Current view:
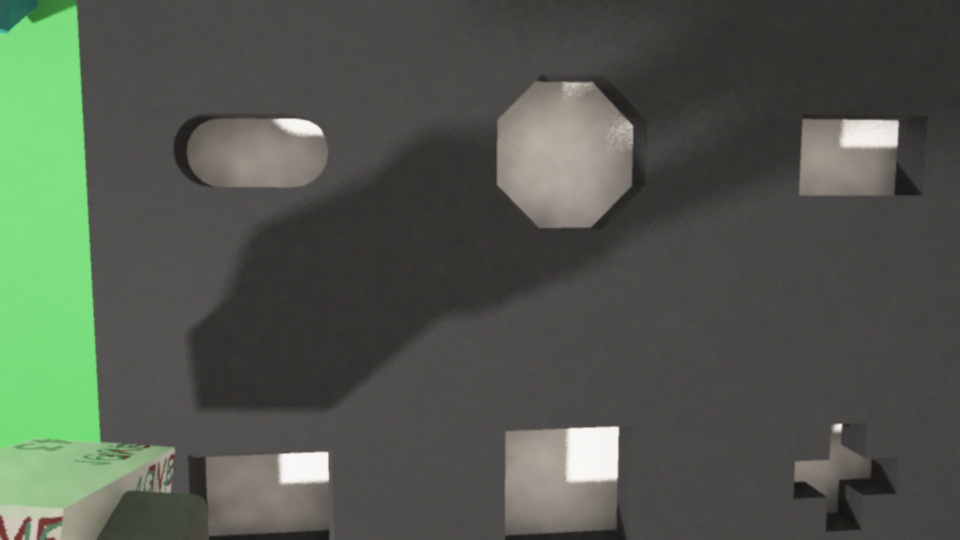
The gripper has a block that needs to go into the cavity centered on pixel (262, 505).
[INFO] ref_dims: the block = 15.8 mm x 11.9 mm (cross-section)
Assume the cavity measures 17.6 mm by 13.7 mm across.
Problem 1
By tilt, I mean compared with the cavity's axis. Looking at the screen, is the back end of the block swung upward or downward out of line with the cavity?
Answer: upward

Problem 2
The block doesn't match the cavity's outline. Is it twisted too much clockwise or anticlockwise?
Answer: clockwise

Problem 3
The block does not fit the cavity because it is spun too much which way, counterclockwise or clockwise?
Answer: clockwise

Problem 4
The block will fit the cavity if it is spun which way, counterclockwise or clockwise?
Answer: counterclockwise

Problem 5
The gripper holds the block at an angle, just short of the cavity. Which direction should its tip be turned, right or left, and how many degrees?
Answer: Left, 2 degrees

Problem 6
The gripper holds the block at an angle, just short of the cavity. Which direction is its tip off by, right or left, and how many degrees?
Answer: Right, 2 degrees

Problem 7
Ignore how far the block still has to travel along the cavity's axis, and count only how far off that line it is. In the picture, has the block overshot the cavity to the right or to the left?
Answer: It has overshot to the left.

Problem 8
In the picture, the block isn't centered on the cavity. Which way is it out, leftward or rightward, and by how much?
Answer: Leftward, 16 mm

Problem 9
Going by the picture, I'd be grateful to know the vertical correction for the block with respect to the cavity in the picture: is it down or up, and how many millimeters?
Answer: Down, 8 mm

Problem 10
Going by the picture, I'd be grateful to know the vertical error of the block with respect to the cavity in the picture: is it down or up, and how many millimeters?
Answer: Up, 8 mm
